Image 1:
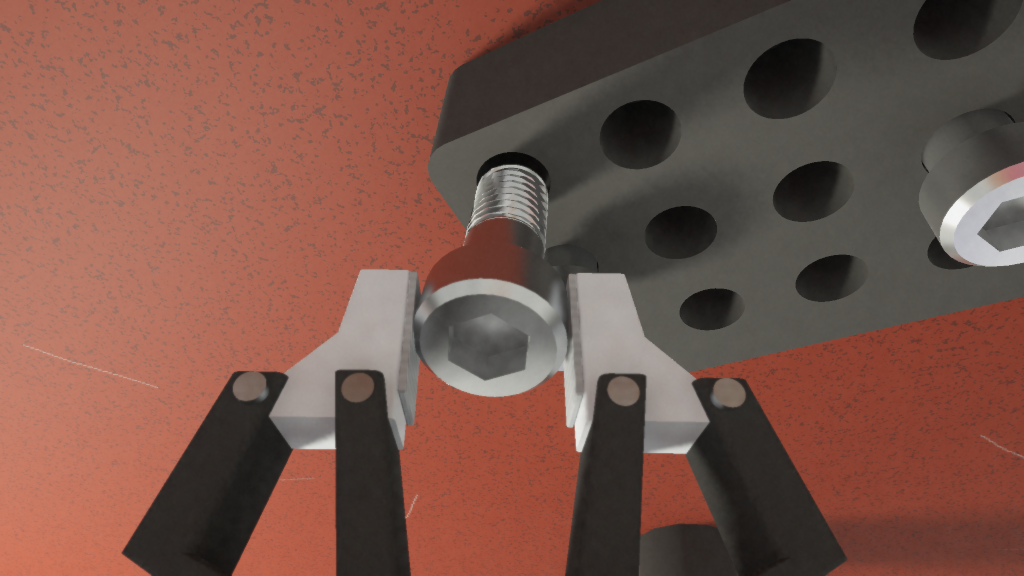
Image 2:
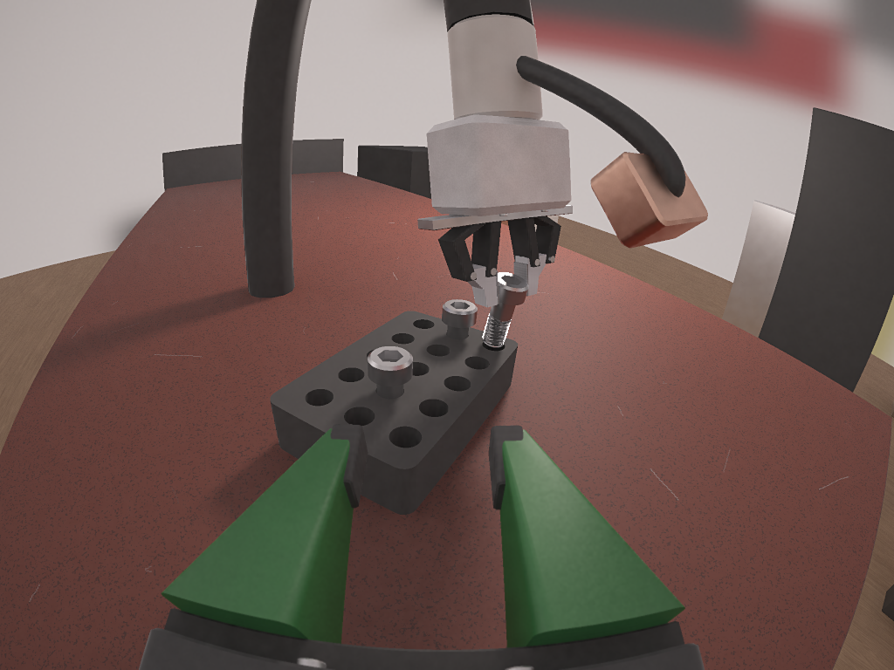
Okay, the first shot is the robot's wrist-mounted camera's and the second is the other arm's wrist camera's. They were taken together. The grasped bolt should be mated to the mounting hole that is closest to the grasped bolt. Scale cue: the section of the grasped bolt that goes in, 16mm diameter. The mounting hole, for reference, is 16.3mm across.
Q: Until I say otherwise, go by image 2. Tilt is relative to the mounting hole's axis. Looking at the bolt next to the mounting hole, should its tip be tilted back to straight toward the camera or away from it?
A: Its tip should be tilted back toward the camera.

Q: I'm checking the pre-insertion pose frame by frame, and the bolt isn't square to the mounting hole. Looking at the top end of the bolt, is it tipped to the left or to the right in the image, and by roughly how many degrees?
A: To the right, about 8°

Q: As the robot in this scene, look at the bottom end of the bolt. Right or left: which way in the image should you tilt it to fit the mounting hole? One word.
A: right

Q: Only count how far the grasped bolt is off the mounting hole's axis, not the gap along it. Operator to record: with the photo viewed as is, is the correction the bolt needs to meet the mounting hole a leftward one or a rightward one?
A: Rightward

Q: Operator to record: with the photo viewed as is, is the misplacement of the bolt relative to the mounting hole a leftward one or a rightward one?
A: Leftward

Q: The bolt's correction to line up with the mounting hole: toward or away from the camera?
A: Toward

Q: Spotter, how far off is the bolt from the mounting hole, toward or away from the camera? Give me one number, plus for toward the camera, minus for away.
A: -1.1 mm
